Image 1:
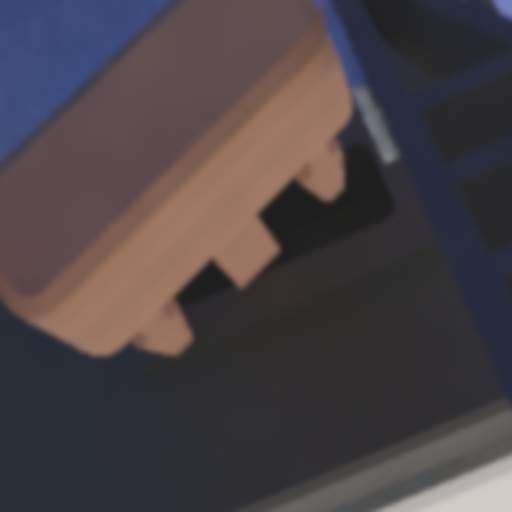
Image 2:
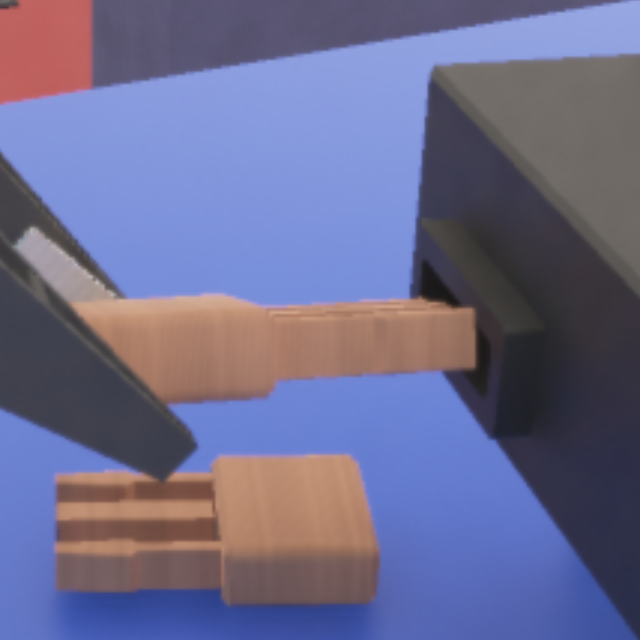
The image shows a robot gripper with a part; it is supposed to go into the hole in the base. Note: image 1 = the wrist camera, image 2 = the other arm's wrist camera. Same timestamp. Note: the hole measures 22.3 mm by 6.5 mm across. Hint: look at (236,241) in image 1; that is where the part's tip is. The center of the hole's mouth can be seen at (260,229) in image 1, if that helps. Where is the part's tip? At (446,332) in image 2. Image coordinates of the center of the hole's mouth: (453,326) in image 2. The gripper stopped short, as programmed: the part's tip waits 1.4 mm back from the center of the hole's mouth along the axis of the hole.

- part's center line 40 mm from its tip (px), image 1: (138,119)
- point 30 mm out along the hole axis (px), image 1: (179,153)
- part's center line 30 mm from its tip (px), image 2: (161,349)
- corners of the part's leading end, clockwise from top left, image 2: (420,297), (474,309), (475,369), (421,353)
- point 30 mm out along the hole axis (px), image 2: (174,349)
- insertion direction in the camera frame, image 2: [0.97, -0.12, 0.20]
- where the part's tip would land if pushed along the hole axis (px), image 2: (459,331)
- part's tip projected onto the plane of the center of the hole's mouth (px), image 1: (240,244)
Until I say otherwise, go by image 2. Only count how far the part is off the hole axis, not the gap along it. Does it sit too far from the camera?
No.
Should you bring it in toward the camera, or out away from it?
Out away from it
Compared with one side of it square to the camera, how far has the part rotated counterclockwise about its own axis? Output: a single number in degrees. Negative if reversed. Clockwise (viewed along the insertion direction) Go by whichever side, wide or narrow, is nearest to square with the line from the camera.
-5
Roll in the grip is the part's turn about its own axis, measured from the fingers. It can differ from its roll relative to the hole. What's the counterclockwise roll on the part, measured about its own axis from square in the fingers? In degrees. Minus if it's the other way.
21
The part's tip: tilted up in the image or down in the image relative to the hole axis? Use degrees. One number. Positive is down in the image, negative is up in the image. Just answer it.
1
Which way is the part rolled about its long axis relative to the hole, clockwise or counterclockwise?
counterclockwise
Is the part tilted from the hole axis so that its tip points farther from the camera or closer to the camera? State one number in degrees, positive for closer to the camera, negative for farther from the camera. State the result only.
3
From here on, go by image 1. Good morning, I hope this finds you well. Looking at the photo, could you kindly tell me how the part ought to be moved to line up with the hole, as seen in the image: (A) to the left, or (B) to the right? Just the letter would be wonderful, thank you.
B
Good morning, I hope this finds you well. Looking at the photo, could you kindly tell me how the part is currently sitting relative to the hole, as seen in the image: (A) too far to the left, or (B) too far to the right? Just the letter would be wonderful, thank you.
A
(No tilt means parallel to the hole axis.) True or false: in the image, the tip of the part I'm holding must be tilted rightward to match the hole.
True
